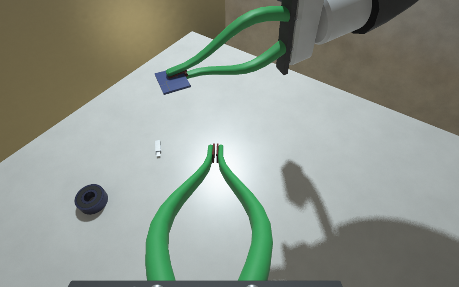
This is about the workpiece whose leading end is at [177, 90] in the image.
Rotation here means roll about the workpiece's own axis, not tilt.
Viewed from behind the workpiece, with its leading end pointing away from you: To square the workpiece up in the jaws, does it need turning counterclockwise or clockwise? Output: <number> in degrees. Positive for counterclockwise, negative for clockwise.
-6
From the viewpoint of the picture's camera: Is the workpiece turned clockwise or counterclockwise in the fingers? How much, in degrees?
6 degrees clockwise
